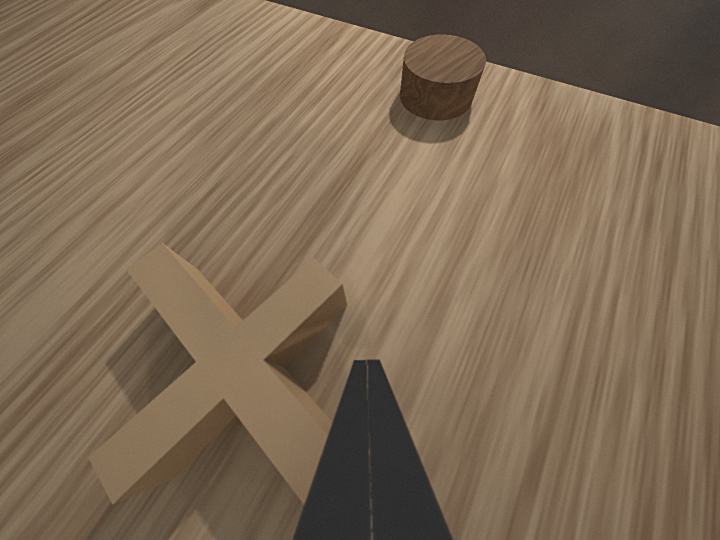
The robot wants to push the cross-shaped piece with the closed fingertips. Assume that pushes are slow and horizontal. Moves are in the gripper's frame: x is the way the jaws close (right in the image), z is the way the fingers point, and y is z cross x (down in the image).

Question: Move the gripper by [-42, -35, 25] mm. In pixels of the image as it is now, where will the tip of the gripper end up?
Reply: [280, 276]

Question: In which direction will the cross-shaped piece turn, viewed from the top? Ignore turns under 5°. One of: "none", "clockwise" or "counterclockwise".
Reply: counterclockwise

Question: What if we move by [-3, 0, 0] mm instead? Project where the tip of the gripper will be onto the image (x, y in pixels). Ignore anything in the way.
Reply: [359, 365]
